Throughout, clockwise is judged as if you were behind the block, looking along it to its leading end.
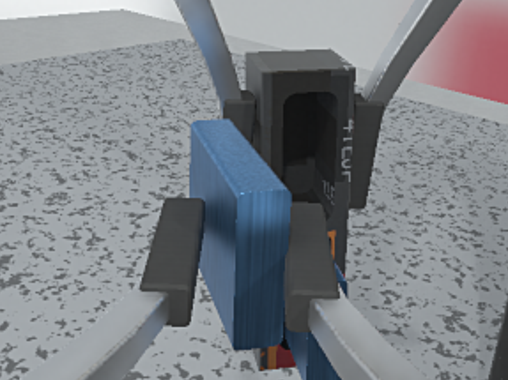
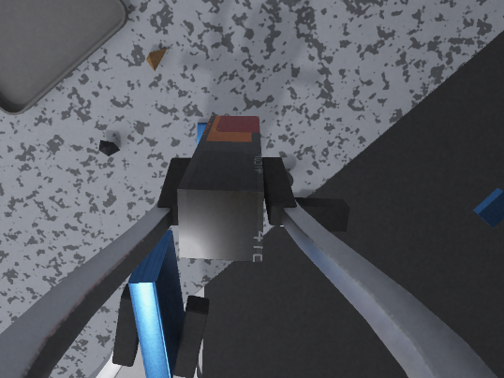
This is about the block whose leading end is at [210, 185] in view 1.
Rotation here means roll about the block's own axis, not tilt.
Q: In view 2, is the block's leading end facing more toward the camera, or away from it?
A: toward
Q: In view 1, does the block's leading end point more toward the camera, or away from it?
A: away
